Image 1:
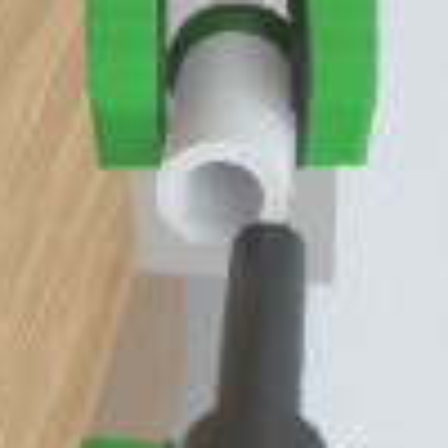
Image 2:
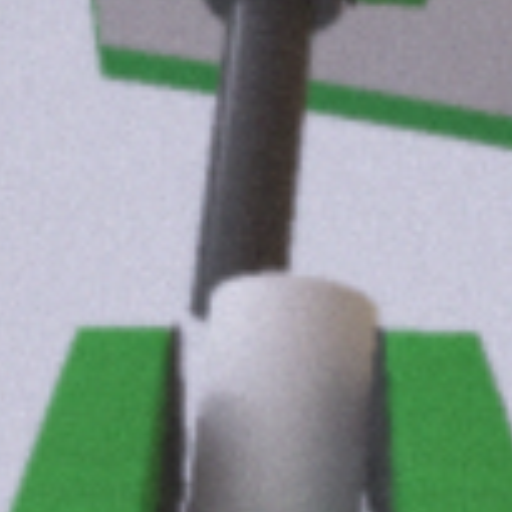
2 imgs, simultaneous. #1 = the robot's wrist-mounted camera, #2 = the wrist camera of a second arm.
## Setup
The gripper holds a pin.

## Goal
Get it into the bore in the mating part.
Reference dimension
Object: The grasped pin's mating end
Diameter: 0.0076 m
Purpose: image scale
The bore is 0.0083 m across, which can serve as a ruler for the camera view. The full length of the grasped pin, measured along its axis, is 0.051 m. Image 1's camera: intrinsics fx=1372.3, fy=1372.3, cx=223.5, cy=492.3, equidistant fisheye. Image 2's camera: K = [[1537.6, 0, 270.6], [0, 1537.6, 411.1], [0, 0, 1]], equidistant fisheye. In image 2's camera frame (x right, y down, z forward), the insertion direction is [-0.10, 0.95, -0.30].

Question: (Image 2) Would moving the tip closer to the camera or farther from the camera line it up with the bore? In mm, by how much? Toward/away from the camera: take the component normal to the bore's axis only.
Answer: Closer, 6 mm
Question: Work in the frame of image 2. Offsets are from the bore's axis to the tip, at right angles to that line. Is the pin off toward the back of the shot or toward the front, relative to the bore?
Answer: Toward the back
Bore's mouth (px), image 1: (221, 197)
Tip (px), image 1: (268, 252)
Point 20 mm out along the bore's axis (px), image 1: (206, 330)
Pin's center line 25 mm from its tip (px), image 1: (256, 426)
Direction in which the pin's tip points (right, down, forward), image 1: [0.06, -0.71, 0.70]
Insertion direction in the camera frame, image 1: [0.07, -0.73, 0.68]
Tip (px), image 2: (236, 314)
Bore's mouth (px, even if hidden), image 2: (295, 307)
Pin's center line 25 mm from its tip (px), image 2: (268, 39)
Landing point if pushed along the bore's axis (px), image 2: (235, 328)
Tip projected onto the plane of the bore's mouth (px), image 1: (269, 245)
